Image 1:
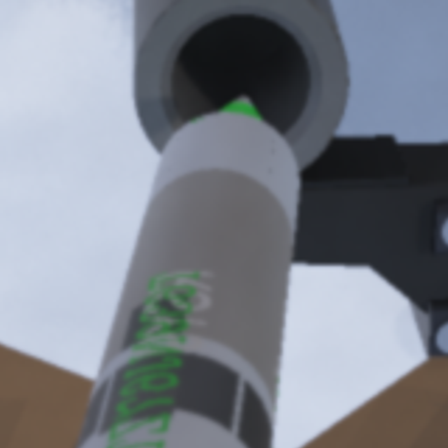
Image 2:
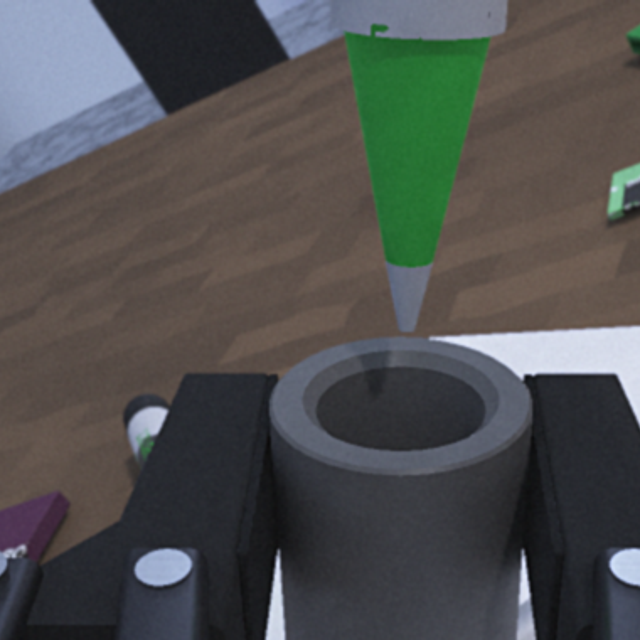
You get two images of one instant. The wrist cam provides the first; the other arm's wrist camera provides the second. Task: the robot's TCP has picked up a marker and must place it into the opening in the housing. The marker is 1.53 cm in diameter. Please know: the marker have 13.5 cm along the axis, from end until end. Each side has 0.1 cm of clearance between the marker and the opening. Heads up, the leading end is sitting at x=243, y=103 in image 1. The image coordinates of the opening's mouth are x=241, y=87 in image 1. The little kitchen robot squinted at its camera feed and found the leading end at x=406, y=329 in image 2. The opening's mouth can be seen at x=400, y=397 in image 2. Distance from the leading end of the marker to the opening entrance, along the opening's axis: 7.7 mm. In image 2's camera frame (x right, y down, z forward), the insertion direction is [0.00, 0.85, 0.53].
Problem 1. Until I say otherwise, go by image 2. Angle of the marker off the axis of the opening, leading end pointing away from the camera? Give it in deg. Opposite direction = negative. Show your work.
If it were straight, the marker would be seen about 62° from end-on
It's seen about 68° from end-on
Its rear end leans 68 - 62 = 6° away from the camera, so its leading end points toward the camera
So: -6
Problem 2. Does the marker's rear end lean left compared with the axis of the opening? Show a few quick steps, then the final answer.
Leading end at x=406, y=329
20 mm back along its center line: x=414, y=123
If it were straight, that would be at x=407, y=129
The difference has a component of 7.1 px right
At about 11.15 px/mm, that's 7.1 / 11.15 = 0.6 mm
Its rear end leans asin(0.6 / 20) = 2° that way, so its leading end points left
So: No
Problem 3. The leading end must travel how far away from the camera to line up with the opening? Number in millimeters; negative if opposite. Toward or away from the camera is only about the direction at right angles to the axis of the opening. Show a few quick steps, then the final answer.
Image 2: leading end at x=406, y=329, opening at x=400, y=397
Image 1: leading end at x=243, y=103, opening at x=241, y=87
Let g be the gap along the axis, d the offset away from image 2's camera, and s the offset to the right in image 2
s ≈ 0.6 mm
In image 2 it looks 6.7 mm out along the axis: 0.86 g + 0.51 d = 6.7
In image 1 it looks 0.0 mm across the axis (right is positive): -0.99 d + 0.13 s = 0.0
Solving: g = 7.7 mm, d = 0.1 mm
So: -0.1
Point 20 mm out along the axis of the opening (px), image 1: x=248, y=143
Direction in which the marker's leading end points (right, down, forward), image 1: [0.09, -0.51, 0.85]
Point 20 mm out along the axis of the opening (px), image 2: x=400, y=211
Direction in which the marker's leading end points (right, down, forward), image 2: [-0.03, 0.90, 0.44]
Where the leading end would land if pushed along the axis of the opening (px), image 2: x=406, y=396
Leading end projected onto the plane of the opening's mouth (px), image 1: x=240, y=82
